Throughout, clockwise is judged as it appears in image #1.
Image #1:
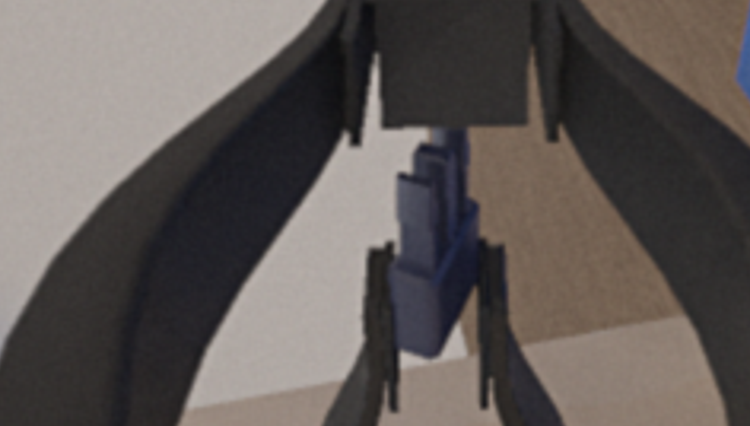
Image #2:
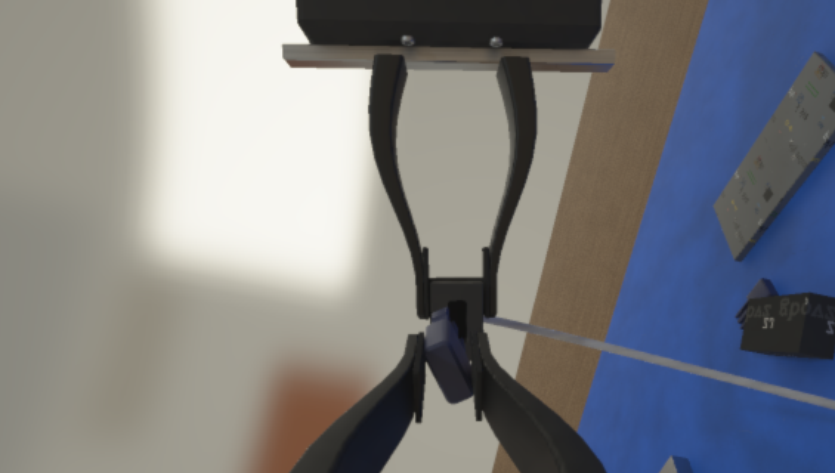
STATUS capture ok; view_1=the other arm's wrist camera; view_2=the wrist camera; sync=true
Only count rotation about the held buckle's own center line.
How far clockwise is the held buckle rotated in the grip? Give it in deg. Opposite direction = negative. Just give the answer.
23.6
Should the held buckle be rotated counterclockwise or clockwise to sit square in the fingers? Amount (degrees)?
Counterclockwise, 23.6°
